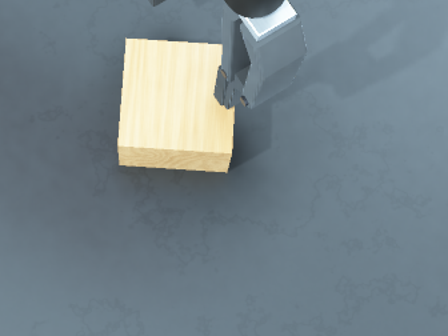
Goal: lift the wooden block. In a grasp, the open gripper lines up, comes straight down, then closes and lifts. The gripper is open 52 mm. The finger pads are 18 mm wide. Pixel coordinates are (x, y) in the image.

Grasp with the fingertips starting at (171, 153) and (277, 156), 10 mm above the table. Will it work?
No
